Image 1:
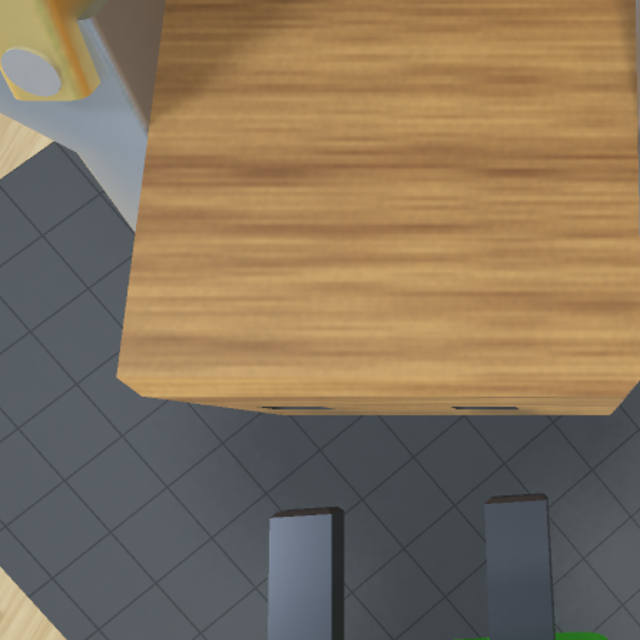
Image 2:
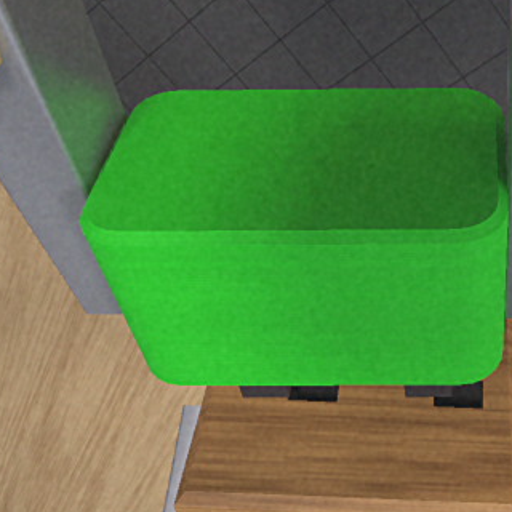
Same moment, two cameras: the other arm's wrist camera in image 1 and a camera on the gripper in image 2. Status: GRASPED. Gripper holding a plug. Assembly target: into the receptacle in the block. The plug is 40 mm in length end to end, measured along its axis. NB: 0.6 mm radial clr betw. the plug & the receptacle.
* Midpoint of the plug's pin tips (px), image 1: (412, 502)
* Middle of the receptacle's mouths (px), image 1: (392, 408)
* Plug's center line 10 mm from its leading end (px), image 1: (414, 603)
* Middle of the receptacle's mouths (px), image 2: (386, 390)
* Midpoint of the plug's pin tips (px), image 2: (349, 387)
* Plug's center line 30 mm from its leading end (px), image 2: (317, 225)
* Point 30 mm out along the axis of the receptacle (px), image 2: (382, 251)
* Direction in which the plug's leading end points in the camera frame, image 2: [0.01, 0.68, 0.74]
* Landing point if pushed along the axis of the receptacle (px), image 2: (352, 428)
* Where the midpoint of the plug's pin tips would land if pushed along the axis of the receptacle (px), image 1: (416, 404)
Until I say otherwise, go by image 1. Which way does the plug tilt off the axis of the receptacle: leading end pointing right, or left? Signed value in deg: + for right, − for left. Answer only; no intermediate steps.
-4
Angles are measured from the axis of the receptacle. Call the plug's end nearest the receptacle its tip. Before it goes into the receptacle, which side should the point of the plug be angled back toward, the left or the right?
It should be angled back toward the right.
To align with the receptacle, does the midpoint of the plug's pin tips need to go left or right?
Left
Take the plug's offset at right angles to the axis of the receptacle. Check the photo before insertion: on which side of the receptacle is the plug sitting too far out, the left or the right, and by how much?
The right, 3 mm
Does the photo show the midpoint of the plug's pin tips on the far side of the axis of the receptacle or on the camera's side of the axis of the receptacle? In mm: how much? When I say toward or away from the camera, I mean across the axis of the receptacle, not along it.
Camera's side, 8 mm
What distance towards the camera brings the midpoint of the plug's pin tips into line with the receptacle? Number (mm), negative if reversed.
-8
